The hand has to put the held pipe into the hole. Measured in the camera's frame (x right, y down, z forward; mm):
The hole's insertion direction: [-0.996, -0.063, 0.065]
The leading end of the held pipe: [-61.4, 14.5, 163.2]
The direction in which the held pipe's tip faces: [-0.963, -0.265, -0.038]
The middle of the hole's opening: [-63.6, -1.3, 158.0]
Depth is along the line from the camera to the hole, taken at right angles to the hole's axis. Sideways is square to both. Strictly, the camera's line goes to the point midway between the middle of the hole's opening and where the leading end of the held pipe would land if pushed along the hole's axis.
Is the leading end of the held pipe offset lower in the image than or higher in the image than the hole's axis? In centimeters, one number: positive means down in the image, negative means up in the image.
1.53
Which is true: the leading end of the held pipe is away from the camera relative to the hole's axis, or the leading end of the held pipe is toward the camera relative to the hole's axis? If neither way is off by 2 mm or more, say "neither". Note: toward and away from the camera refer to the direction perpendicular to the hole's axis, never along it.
away
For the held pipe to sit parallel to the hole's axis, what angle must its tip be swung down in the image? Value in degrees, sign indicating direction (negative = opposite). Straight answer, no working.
11
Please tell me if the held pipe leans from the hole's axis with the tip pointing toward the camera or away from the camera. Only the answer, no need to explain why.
toward
